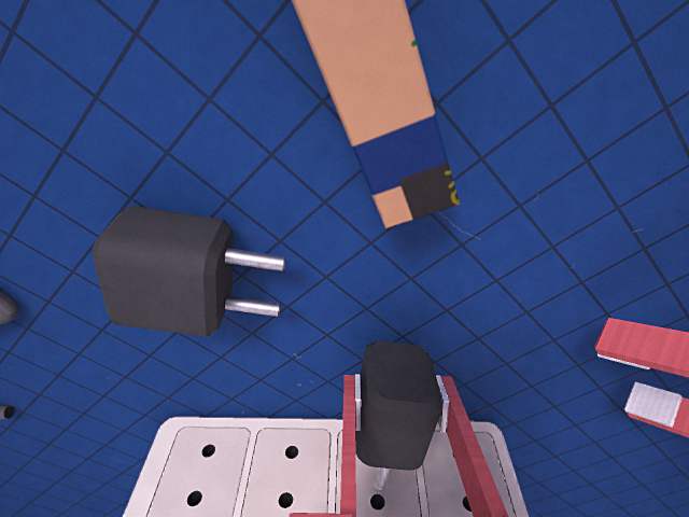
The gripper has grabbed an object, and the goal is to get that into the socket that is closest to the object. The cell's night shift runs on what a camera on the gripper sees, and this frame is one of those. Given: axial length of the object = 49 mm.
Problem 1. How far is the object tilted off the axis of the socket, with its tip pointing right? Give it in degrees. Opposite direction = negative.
-6

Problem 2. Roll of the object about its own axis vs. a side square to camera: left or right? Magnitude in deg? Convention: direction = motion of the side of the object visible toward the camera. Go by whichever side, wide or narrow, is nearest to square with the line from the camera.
Right, 17°

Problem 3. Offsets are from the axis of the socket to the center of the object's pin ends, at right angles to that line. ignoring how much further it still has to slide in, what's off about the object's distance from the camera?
it's too far

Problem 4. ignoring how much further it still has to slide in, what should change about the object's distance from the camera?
make it closer

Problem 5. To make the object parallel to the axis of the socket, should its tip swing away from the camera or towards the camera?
Away
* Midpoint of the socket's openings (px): [376, 476]
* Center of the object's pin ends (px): [377, 462]
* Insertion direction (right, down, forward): [0.00, 0.80, 0.60]
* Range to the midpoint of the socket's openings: 18.7 cm
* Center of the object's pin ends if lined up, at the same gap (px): [377, 465]
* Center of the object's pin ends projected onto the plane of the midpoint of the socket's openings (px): [376, 472]
